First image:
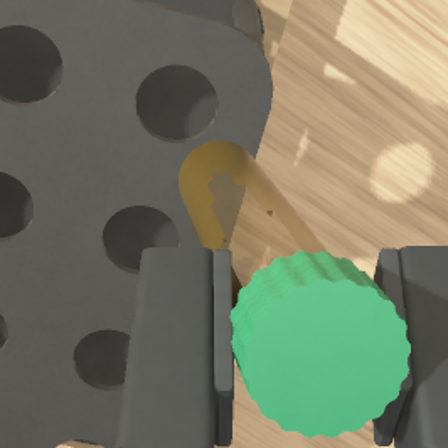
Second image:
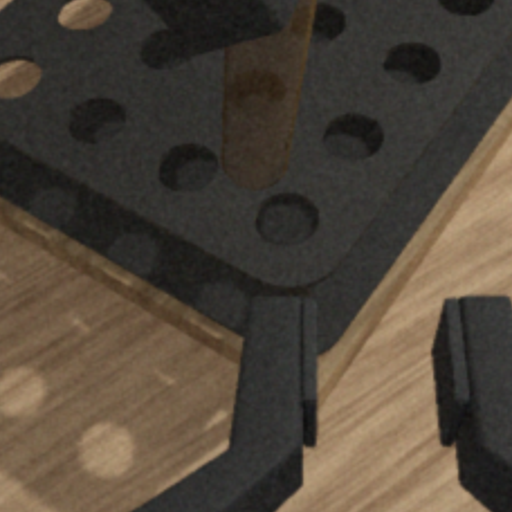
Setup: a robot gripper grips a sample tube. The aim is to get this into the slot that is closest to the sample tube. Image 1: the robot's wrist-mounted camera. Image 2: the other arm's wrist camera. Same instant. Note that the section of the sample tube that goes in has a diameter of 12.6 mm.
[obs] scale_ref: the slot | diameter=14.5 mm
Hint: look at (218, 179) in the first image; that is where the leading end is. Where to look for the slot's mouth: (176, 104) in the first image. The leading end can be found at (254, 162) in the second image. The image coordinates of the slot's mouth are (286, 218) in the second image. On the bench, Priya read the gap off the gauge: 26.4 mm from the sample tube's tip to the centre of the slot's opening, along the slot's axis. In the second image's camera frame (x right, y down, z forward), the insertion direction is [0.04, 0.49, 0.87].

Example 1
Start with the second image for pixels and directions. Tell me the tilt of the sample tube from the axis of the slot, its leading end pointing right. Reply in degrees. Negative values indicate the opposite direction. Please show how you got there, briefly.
Leading end at (254, 162)
30 mm back along its center line: (264, 67)
If it were straight, that would be at (237, 40)
The difference has a component of 23.5 px right
At about 6.33 px/mm, that's 23.5 / 6.33 = 3.7 mm
Its tail end leans asin(3.7 / 30) = 7° that way, so its leading end points left
Final answer: -7
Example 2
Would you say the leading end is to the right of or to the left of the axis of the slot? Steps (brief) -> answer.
Leading end at (254, 162), slot at (286, 218)
Gap along the axis ≈ 26.4 mm
Pushed straight in, it lands at (265, 241)
Its miss has a component of 23.8 px left
Scale that way ≈ 4.57 px/mm
Offset = 23.8 / 4.57 = 5.2 mm
Final answer: Left
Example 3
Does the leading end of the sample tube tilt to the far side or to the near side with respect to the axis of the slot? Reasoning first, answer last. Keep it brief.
If it were straight, the sample tube would be seen about 40° from end-on
It's seen about 29° from end-on
Its tail end leans 40 - 29 = 11° to the near side, so its leading end points to the far side
Final answer: Far side
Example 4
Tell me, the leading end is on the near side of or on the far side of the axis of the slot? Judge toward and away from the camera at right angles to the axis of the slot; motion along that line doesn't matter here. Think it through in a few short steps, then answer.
The second image: leading end at (254, 162), slot at (286, 218)
The first image: leading end at (218, 179), slot at (176, 104)
Let g be the gap along the axis, d the offset away from the second image's camera, and s the offset to the right in the second image
s ≈ -5.2 mm
In the second image it looks 11.2 mm out along the axis: 0.59 g + 0.81 d + 0.02 s = 11.2
In the first image it looks 7.1 mm across the axis (right is positive): -0.87 d - 0.48 s = 7.1
Solving: g = 26.4 mm, d = -5.3 mm
Final answer: Near side
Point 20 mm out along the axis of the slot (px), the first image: (174, 148)
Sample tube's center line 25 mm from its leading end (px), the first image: (242, 220)
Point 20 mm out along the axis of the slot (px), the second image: (281, 159)
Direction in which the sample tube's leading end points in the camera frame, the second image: [-0.10, 0.32, 0.94]
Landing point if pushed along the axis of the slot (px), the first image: (216, 118)
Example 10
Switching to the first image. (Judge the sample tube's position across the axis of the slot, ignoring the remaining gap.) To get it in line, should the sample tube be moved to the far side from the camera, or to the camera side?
To the camera side, 2.4 mm.
